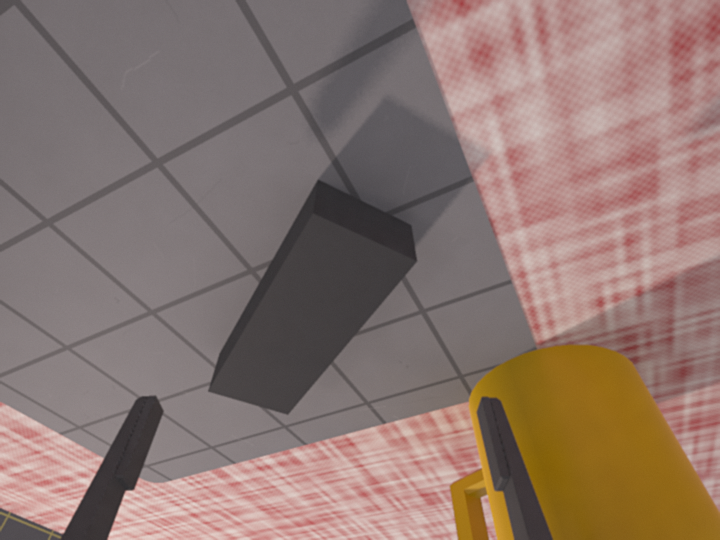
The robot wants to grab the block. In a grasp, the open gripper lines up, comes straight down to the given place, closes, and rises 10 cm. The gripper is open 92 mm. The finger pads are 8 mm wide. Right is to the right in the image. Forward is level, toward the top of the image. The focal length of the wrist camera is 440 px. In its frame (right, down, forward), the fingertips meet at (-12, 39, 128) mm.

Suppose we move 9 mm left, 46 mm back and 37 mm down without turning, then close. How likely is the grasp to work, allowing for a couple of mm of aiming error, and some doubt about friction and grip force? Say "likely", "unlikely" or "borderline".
unlikely

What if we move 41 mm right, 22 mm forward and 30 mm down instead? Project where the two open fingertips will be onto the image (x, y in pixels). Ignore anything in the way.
(307, 276) and (604, 278)
